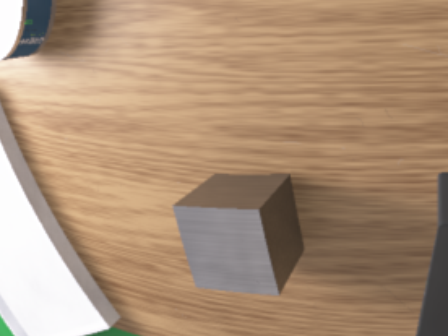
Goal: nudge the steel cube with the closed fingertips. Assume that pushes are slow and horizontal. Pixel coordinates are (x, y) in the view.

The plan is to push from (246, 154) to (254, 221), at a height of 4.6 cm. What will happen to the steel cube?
It slides, and turns clockwise by about 15° (seen from above).

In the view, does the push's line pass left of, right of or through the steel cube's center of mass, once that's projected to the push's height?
Right of it

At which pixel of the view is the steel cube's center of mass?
(242, 230)

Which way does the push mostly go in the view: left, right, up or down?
down
